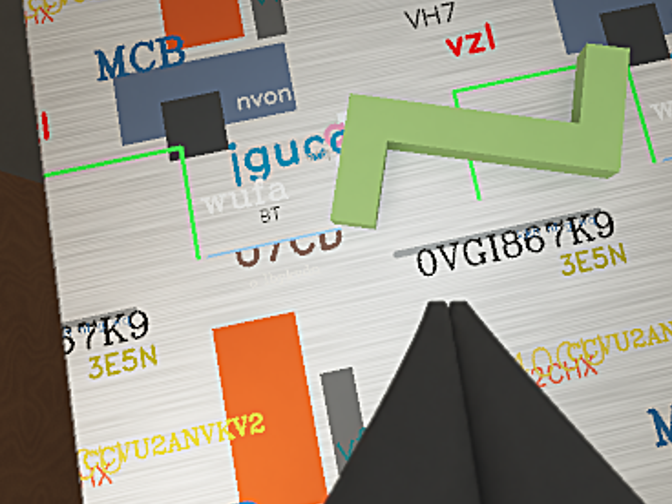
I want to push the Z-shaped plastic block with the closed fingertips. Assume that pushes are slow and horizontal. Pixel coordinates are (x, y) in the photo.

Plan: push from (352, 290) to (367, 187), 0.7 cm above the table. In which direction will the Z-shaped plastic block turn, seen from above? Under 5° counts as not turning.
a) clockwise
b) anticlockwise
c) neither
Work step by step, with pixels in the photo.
In the photo, it goes mostly up.
The center of mass is at (481, 136).
The push's line passes left of the center of mass.
Pushing up, left of the center of mass, turns it clockwise.
Answer: a
